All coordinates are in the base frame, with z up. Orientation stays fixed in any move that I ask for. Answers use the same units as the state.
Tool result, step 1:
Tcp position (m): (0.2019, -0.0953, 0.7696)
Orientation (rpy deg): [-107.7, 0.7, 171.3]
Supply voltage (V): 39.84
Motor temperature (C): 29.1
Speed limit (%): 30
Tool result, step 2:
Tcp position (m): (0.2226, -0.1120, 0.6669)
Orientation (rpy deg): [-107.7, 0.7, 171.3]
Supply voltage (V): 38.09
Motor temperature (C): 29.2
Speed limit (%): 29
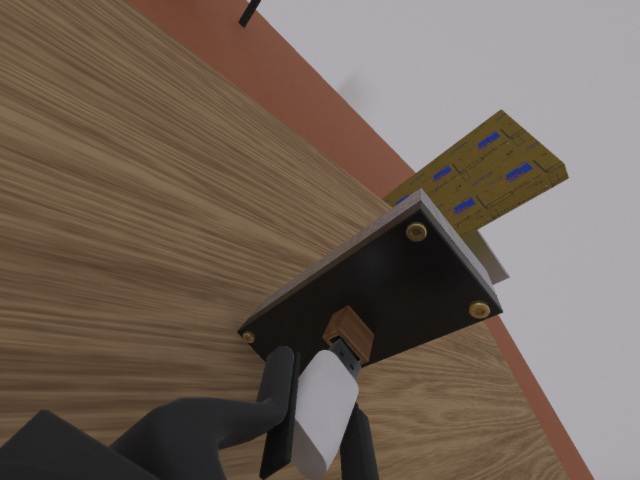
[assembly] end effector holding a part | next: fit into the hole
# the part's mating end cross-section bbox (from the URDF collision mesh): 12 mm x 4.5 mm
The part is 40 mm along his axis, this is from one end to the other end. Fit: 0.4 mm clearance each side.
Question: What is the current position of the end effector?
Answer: (0.2226, -0.1120, 0.6669)
